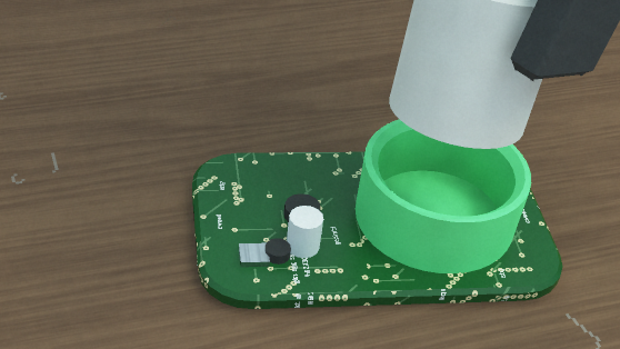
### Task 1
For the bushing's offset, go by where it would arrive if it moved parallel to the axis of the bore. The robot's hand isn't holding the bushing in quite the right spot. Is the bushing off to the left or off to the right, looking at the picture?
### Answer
It's off to the left.
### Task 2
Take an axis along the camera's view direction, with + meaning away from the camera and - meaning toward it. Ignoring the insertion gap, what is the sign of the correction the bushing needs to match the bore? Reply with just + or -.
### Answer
+
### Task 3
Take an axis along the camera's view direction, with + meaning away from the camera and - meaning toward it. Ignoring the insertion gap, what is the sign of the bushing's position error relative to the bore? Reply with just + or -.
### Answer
-
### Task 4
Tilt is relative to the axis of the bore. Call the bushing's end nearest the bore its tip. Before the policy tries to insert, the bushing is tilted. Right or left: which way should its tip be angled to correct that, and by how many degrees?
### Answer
Right, 2.0 degrees
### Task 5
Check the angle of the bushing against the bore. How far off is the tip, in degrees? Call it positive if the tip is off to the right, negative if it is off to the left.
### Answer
-2.0°
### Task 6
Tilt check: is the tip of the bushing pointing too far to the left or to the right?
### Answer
left
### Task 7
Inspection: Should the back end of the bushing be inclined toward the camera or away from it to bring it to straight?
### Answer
The back end should be inclined 10.0° toward the camera.
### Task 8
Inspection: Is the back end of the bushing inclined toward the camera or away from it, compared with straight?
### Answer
The back end is inclined 10.0° away from the camera.
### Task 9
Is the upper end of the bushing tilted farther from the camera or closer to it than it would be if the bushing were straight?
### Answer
farther
